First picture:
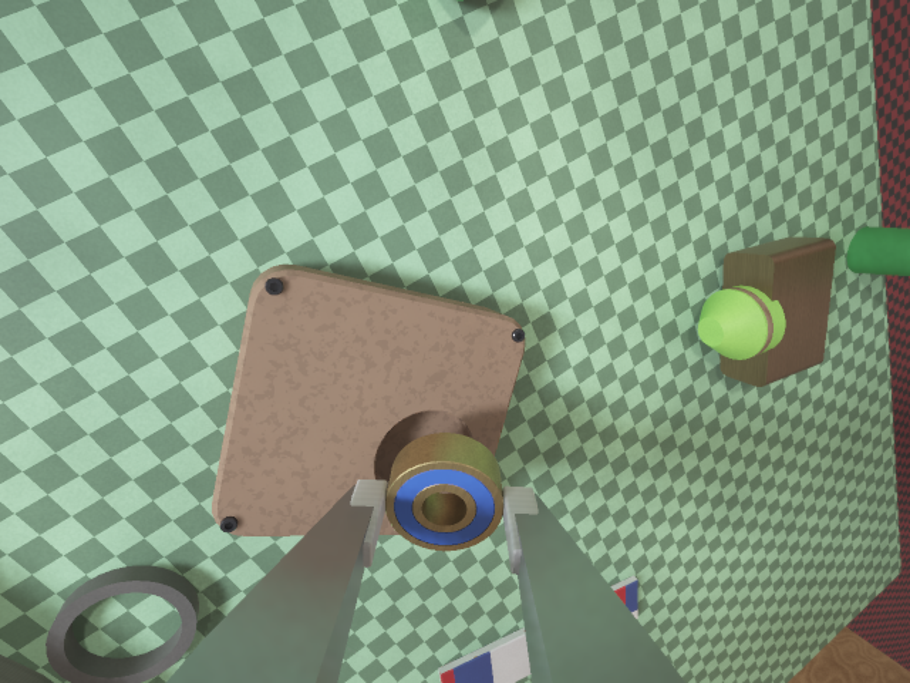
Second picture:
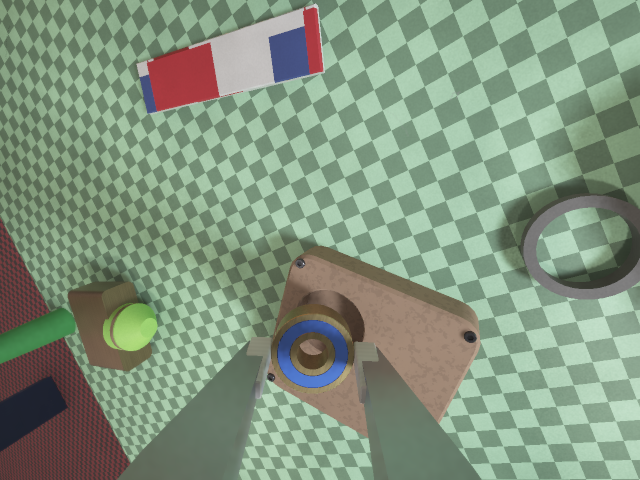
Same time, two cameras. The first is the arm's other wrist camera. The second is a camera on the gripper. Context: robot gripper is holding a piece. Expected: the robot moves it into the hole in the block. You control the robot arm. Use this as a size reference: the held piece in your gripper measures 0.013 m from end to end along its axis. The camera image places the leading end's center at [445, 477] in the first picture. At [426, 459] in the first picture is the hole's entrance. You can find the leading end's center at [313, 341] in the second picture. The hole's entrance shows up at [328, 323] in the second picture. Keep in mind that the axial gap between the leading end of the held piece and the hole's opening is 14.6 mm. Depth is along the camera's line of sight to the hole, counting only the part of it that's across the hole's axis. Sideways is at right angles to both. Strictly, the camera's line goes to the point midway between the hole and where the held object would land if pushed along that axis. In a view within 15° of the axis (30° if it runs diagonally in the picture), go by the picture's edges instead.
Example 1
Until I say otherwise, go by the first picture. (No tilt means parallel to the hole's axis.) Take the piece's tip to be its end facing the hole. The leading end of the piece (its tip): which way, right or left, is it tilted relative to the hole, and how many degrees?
Right, 24°

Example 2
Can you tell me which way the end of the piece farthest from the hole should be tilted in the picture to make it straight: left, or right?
Right

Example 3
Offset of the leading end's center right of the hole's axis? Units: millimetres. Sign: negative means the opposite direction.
2

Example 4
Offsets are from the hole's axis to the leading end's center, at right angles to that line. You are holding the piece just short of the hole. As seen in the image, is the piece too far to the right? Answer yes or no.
Yes

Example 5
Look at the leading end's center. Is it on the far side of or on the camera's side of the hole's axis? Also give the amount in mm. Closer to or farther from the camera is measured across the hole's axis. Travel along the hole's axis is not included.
0 mm
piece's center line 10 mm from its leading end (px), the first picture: [444, 501]
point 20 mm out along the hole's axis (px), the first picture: [447, 491]
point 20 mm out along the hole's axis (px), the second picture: [311, 346]
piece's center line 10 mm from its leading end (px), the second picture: [312, 351]
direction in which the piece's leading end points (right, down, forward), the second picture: [0.00, -0.10, 0.99]
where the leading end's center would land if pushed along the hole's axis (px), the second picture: [325, 325]
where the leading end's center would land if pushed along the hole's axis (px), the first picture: [430, 455]

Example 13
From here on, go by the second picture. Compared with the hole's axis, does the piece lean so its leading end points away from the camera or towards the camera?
away

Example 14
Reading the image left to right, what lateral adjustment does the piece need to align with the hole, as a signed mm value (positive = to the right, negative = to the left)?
+1 mm

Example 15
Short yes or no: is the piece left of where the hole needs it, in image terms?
Yes

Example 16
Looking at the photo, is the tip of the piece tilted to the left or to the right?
To the left.

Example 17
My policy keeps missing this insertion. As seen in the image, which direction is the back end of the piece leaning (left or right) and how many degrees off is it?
Right, 14 degrees
